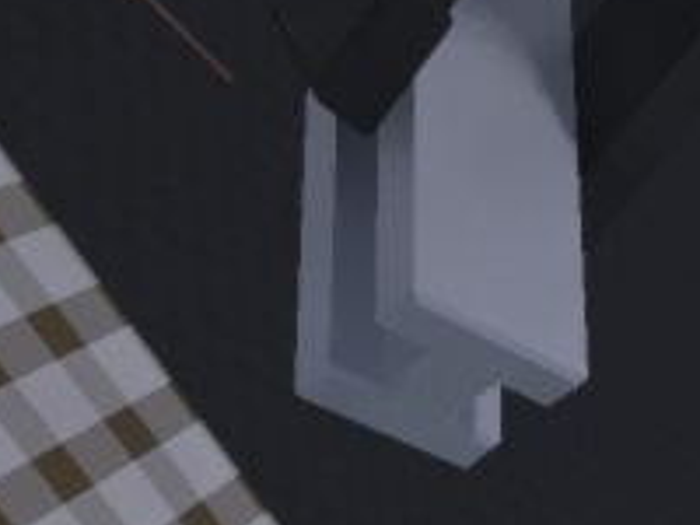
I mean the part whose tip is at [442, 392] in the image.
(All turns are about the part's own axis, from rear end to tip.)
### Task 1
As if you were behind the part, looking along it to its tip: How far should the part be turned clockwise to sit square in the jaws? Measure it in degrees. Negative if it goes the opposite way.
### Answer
-6.1
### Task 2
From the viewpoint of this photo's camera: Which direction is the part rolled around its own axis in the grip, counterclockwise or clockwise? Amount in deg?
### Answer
Counterclockwise, 6.1 degrees
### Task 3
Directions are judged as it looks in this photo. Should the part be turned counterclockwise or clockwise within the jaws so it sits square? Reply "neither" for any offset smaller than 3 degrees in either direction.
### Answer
Clockwise
